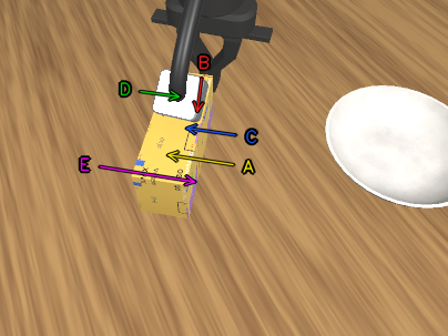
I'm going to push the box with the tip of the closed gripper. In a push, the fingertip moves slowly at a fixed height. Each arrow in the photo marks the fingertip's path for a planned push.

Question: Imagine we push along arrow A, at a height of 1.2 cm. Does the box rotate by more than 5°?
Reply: Yes.
